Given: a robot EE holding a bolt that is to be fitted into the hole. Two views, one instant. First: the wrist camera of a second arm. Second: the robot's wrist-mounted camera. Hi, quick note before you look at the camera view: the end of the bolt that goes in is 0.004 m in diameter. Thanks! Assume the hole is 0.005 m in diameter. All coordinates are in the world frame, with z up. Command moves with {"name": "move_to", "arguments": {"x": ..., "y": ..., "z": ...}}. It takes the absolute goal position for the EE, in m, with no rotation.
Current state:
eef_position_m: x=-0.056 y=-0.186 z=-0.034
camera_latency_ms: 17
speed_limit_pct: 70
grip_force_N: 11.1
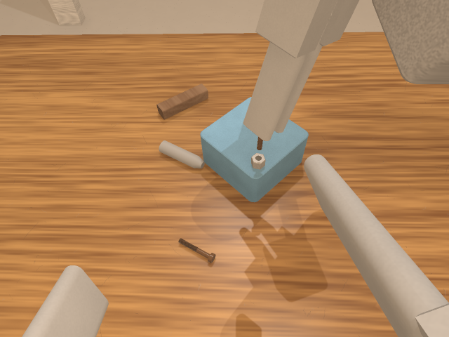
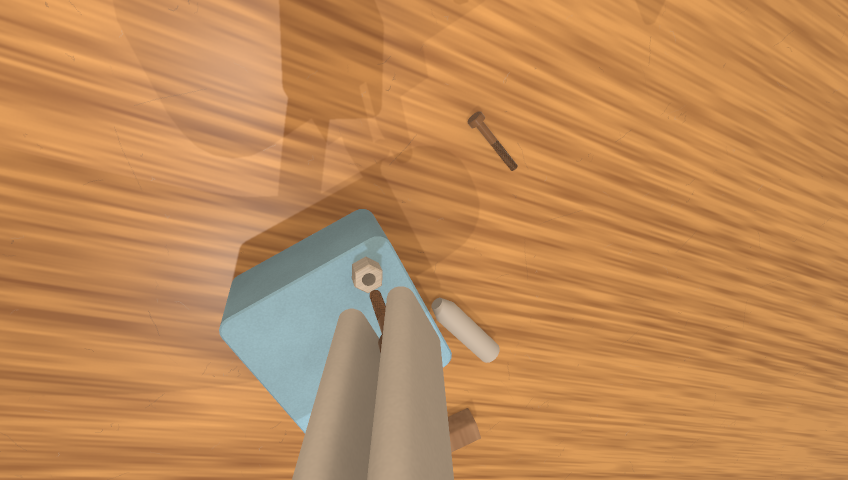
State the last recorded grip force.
11.1 N
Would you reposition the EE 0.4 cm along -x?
{"name": "move_to", "arguments": {"x": -0.060, "y": -0.186, "z": -0.034}}
